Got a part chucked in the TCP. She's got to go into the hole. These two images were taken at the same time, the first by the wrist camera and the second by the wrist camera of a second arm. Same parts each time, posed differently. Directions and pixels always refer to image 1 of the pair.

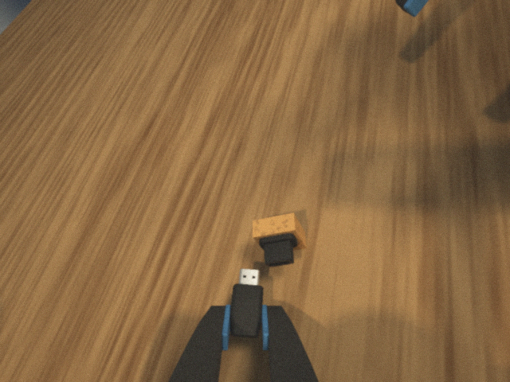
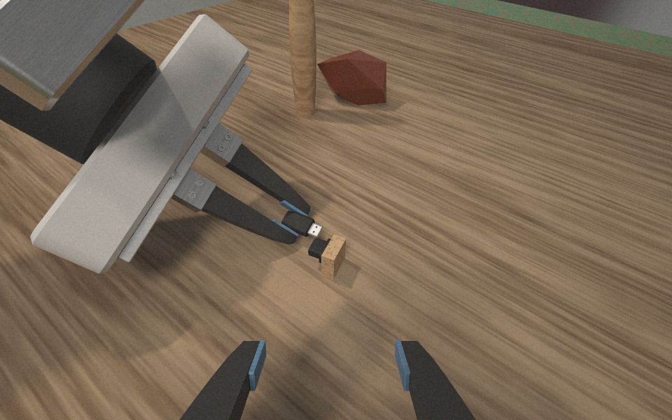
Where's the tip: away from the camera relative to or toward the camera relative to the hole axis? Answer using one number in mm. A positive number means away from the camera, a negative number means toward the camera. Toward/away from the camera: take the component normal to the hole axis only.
4.9

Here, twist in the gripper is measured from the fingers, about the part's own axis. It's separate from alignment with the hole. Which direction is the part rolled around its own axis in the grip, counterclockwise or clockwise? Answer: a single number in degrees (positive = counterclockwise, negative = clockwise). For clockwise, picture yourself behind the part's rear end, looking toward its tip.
0

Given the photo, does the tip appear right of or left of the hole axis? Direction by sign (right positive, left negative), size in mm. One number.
-12.1

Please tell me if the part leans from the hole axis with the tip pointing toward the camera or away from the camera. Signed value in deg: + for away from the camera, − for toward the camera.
-1

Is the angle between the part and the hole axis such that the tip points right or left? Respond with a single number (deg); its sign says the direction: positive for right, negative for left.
5

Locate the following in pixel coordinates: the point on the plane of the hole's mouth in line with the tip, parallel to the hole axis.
[249, 268]

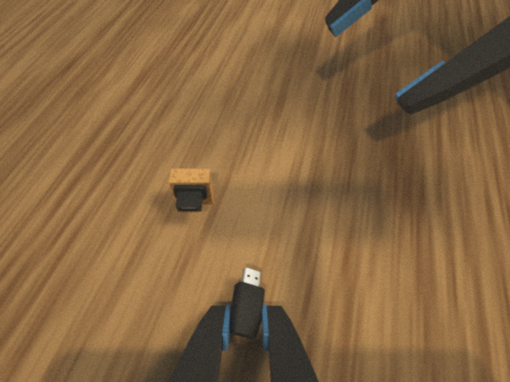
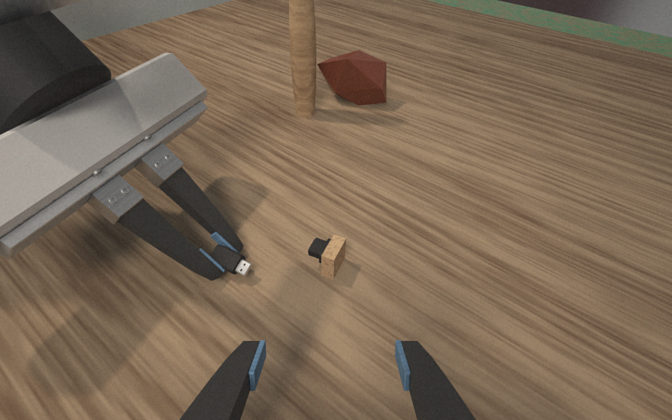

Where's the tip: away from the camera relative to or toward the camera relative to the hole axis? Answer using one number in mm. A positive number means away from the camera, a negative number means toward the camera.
0.9

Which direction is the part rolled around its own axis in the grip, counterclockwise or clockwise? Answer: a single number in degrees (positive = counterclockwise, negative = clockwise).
-27

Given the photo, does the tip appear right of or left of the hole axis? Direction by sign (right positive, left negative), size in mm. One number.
29.0

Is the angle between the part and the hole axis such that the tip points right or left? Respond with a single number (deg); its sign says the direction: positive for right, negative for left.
8

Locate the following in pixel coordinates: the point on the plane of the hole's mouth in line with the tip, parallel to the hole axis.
[252, 213]
